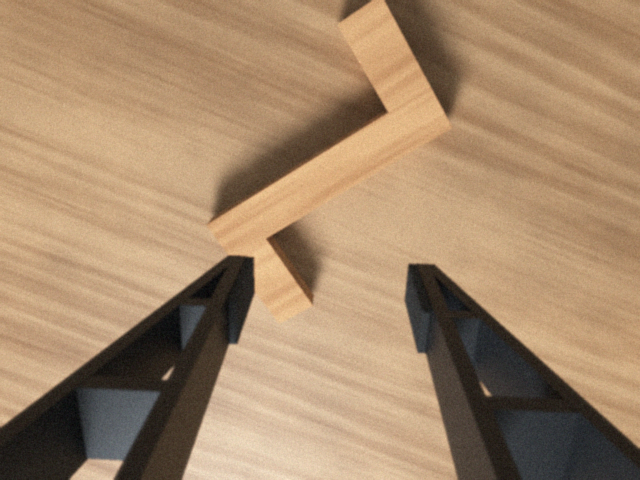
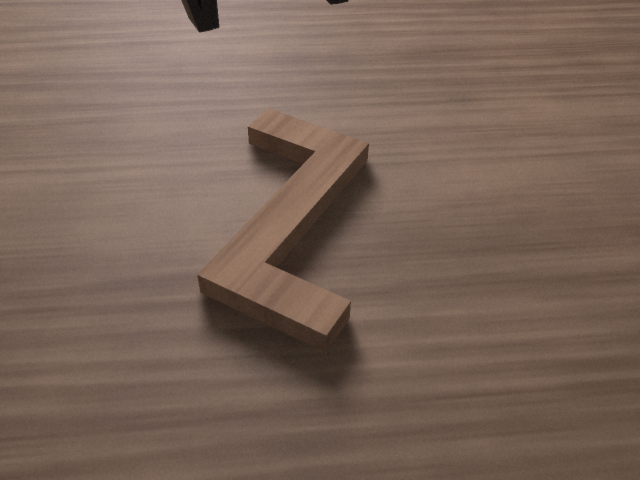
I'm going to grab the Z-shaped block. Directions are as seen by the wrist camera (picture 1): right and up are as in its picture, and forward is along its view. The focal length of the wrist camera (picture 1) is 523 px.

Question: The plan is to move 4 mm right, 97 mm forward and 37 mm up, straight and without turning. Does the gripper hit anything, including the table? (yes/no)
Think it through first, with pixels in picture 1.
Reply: Path of the gripper's tip: [330, 278] to [334, 183]
Height above the table: 99 mm to -6 mm
After 88 mm, a finger hits the Z-shaped block at [281, 202].
Answer: yes

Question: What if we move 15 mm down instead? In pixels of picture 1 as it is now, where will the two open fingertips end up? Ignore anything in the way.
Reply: [254, 328] and [405, 335]

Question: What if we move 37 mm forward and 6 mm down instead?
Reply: [268, 284] and [388, 290]

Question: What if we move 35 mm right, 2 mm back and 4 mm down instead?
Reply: [381, 289] and [535, 296]

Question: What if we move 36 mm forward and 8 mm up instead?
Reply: [267, 244] and [388, 249]

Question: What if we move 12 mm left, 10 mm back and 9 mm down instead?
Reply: [204, 311] and [366, 319]

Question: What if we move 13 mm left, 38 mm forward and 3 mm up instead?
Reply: [230, 259] and [350, 265]

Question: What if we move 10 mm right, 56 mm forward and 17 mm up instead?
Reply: [298, 222] and [407, 226]

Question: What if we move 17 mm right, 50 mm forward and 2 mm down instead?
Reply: [317, 271] and [430, 276]
